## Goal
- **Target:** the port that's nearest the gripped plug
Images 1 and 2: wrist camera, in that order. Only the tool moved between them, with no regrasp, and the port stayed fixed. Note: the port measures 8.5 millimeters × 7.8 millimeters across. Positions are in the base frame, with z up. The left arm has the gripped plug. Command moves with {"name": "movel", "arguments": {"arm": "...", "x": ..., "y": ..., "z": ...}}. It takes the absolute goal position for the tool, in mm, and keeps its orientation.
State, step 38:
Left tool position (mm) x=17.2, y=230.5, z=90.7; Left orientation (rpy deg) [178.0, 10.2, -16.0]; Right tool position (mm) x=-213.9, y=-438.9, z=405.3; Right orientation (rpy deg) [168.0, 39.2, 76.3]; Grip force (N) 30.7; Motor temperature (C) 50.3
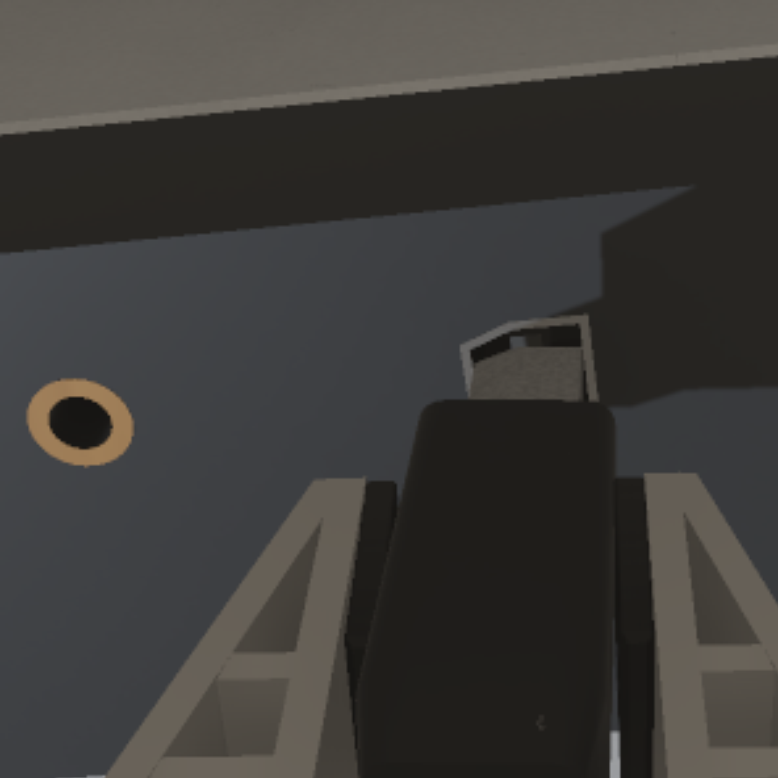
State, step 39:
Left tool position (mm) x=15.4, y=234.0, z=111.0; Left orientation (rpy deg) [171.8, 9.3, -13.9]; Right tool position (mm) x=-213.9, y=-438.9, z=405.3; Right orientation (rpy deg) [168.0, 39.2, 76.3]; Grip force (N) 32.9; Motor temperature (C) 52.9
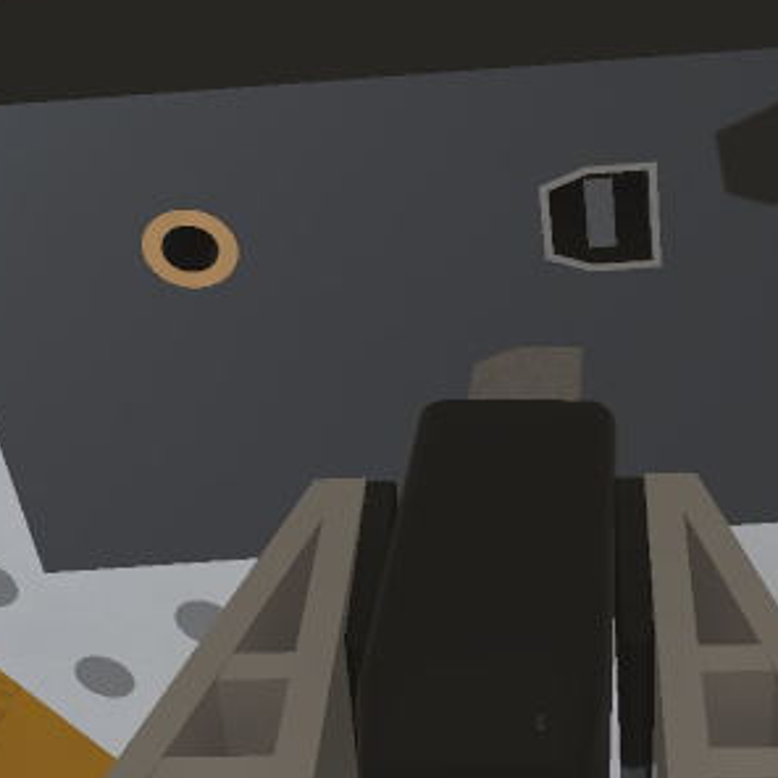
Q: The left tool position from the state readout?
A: x=15.4, y=234.0, z=111.0

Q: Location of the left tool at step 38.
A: x=17.2, y=230.5, z=90.7
